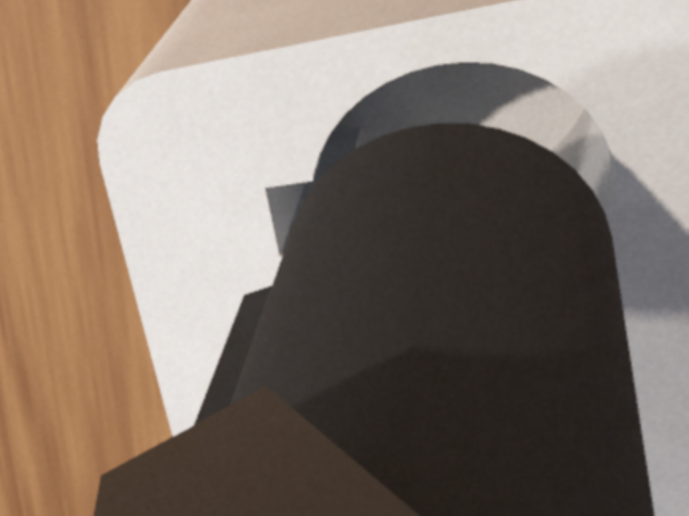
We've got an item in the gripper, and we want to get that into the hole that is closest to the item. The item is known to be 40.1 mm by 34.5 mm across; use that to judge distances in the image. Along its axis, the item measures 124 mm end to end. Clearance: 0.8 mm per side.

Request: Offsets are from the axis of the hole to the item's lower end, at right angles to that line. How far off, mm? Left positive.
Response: 0.8 mm

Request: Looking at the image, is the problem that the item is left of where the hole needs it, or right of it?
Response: It's left of it.

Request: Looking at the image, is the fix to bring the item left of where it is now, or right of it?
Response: The fix is to bring it right.

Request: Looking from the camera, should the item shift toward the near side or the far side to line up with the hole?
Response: Far side

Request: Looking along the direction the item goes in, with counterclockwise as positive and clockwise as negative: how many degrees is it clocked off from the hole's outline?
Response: 14°
